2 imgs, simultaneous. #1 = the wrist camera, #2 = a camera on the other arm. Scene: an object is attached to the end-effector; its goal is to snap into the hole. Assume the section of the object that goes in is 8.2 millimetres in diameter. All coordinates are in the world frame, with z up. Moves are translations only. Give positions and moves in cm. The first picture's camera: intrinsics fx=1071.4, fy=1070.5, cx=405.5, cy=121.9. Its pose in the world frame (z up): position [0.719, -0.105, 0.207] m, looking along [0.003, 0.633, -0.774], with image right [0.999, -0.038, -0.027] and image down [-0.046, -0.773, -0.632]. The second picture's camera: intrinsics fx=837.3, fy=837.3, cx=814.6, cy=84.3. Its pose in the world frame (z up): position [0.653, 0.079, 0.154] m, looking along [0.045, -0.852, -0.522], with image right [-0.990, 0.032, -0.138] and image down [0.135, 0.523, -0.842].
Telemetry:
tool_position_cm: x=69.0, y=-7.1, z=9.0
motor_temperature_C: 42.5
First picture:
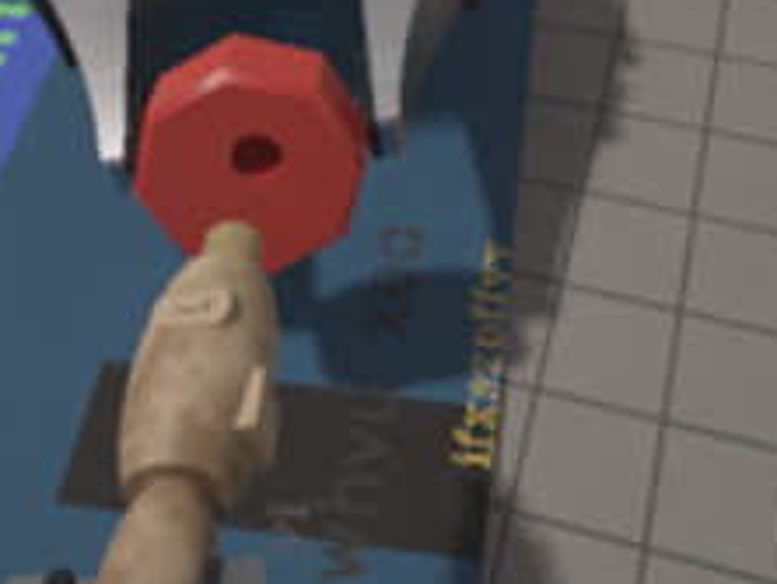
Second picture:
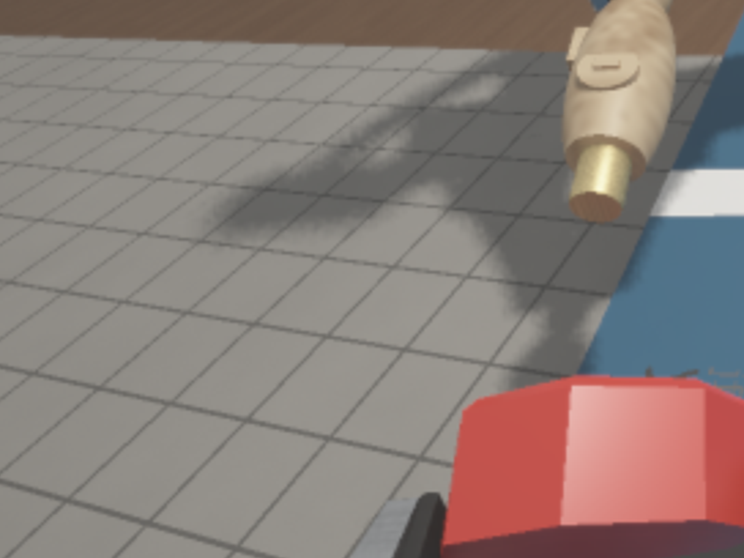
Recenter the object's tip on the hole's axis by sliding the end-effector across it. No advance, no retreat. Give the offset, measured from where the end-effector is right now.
x=0.0, y=-0.1, z=-0.2

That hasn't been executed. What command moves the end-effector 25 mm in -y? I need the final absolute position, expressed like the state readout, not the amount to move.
x=69.0, y=-9.6, z=9.0

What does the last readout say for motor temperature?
42.5 C
